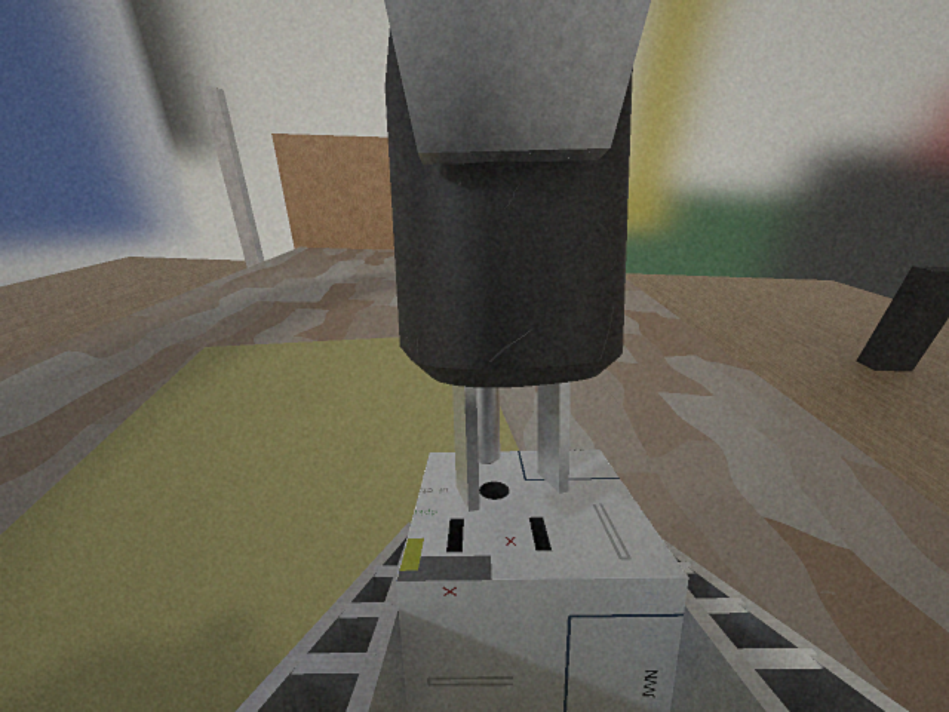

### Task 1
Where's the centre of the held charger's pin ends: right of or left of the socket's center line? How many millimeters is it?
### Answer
0 mm
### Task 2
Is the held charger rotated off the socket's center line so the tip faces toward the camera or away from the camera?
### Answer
Toward
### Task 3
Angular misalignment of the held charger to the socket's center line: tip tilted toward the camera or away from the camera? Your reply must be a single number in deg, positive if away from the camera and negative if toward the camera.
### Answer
-5
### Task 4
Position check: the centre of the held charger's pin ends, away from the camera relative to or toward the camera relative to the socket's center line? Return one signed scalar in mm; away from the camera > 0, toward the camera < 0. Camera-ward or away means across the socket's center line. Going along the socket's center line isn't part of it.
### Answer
-3
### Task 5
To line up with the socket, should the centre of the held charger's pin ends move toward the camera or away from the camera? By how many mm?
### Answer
Away, 3 mm
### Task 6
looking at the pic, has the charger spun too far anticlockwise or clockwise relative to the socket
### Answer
anticlockwise
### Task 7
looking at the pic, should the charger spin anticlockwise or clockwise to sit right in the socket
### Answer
clockwise
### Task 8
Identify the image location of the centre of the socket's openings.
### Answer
(495, 511)
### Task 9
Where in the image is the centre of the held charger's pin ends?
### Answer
(498, 475)
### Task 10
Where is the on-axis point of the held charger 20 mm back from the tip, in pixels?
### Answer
(496, 344)
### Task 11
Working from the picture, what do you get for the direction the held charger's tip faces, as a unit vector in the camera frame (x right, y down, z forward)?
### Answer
[0.03, 0.99, 0.15]
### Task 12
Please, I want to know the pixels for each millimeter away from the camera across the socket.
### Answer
4.0
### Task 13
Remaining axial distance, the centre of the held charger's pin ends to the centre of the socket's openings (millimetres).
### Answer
8 mm
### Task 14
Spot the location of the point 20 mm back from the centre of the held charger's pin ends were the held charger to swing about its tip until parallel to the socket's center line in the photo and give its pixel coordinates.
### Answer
(497, 346)
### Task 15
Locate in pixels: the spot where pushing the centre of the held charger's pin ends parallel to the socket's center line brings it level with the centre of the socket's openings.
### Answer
(498, 522)
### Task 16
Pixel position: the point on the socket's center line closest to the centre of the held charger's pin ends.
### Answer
(495, 465)
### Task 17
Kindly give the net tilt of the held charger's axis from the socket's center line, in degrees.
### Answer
5°
